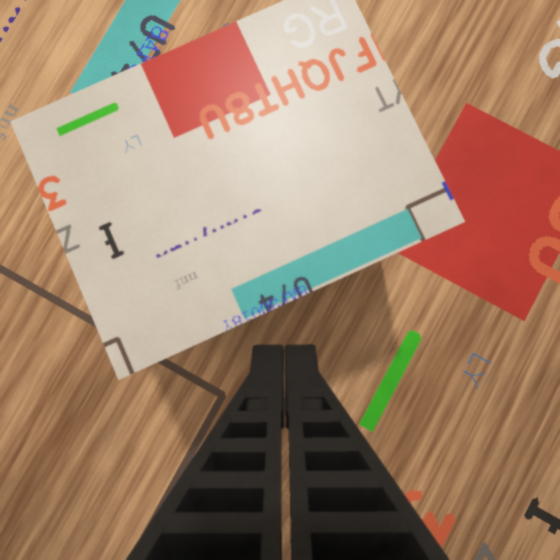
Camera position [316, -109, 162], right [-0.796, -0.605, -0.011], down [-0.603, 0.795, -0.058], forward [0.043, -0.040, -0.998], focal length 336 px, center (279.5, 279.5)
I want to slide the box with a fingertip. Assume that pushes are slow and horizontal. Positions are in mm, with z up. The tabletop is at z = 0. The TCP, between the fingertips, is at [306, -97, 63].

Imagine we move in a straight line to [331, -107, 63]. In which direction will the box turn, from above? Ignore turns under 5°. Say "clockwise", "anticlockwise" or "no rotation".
clockwise

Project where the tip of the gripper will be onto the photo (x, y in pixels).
[237, 272]

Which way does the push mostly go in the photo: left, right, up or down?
up

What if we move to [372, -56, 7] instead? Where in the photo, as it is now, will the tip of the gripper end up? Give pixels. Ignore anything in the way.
[115, 317]

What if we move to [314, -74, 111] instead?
[149, 495]

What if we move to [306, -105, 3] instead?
[294, 318]

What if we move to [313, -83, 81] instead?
[225, 392]
